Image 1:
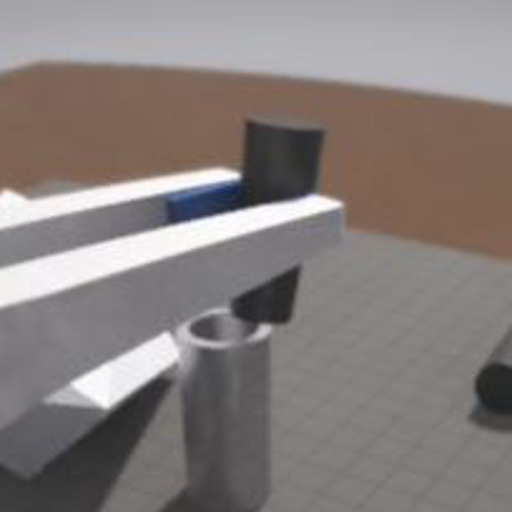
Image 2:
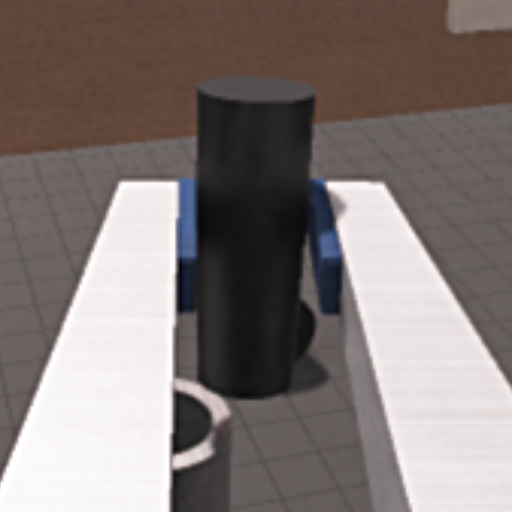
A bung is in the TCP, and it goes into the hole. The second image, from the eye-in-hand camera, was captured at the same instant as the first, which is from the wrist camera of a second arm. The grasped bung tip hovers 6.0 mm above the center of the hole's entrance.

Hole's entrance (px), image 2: (156, 421)
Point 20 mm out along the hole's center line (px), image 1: (220, 229)
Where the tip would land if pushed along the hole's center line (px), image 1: (261, 343)
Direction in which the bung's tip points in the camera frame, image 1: [-0.11, 0.87, 0.49]

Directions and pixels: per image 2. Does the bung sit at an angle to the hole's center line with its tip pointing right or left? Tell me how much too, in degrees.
1.4° left
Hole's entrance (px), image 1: (224, 327)

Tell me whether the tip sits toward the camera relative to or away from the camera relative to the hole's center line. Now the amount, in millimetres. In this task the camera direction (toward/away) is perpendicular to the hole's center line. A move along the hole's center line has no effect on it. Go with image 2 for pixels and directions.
0.1 mm away
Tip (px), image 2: (244, 378)

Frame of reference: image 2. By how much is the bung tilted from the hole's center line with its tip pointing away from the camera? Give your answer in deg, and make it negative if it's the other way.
-9.3

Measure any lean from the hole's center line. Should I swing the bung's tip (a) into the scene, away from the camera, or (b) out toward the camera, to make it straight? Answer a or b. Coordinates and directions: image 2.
a
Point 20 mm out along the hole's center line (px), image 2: (156, 274)
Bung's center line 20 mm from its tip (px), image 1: (274, 208)
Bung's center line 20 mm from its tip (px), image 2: (251, 218)
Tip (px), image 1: (260, 314)
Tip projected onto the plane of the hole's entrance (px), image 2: (243, 421)
